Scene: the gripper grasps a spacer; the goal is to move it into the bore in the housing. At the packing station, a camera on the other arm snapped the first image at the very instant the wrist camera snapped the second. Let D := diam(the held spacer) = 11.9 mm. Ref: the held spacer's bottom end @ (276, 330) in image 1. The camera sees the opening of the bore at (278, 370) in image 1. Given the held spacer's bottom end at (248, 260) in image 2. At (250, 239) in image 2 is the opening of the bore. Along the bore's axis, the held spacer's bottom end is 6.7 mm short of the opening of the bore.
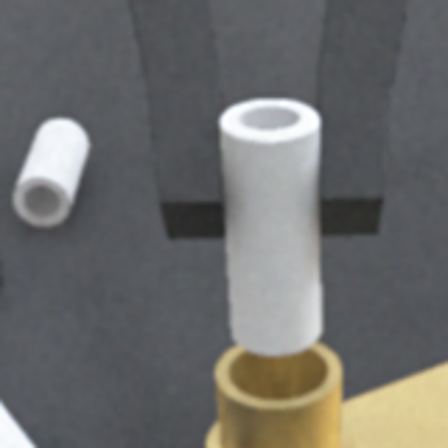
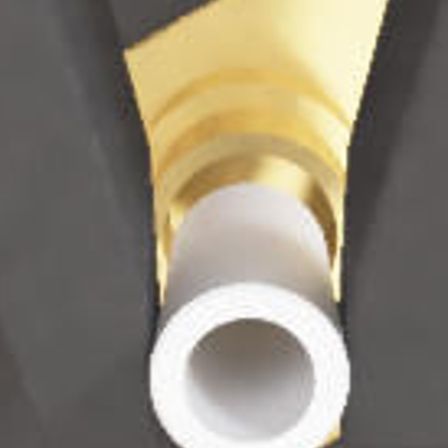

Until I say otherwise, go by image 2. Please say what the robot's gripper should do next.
It's lined up and straight, so push it straight in.
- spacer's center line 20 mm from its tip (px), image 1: (271, 196)
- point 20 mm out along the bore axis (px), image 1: (274, 243)
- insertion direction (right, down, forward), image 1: [0.02, 0.85, 0.53]
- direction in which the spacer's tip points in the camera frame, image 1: [0.02, 0.85, 0.53]
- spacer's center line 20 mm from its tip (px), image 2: (249, 332)
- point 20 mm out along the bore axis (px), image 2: (251, 305)
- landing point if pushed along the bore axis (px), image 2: (248, 240)
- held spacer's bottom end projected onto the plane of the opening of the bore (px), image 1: (277, 370)
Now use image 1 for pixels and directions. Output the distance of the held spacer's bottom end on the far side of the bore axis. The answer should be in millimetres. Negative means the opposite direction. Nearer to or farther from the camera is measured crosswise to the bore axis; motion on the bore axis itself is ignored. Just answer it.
0
